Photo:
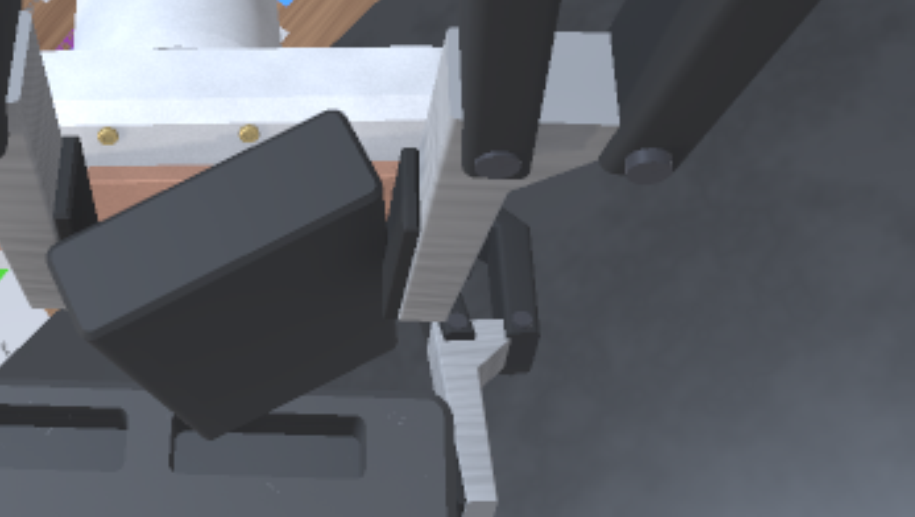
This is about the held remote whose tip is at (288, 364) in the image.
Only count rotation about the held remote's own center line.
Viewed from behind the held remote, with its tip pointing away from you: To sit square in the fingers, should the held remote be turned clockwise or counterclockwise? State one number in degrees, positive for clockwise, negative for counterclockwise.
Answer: 27.6
